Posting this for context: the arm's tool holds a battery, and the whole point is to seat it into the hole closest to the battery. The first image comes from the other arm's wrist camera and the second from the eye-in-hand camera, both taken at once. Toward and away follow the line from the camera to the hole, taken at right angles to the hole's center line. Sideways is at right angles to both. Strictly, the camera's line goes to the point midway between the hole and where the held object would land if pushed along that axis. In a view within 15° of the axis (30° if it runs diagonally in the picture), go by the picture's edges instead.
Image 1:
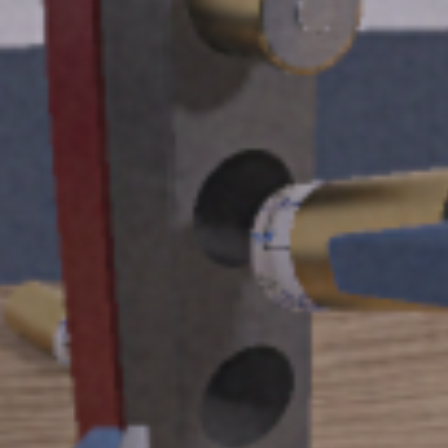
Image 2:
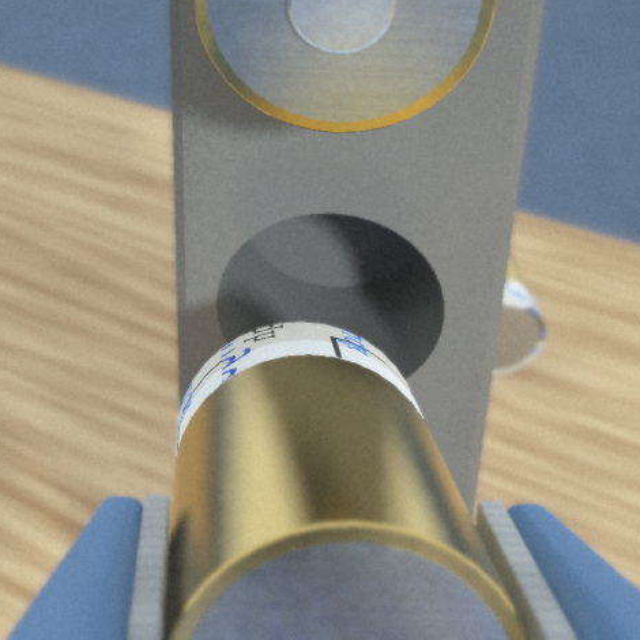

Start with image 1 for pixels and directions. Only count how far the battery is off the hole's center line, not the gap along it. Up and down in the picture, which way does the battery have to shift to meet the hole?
Up

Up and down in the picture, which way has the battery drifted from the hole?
Down

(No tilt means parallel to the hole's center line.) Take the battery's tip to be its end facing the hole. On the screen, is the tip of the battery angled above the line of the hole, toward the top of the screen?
No

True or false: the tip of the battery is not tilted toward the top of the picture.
True

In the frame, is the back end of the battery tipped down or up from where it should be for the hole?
up

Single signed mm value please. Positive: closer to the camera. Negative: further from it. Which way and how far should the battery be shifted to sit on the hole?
-1
